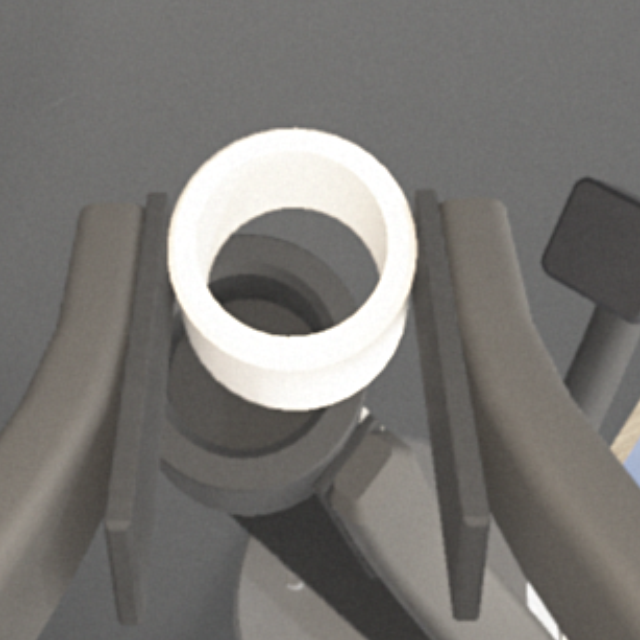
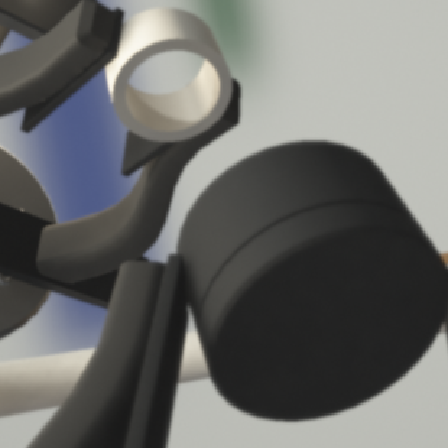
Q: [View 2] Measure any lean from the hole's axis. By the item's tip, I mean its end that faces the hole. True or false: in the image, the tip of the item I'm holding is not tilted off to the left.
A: False
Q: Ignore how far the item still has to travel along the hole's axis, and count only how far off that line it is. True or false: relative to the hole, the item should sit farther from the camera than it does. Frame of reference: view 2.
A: True
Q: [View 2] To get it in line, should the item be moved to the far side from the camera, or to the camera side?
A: To the far side from the camera, 3.4 mm.
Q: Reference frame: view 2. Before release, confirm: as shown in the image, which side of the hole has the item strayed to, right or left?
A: Left
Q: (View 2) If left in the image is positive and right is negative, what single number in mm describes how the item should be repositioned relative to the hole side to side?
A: -9.6 mm
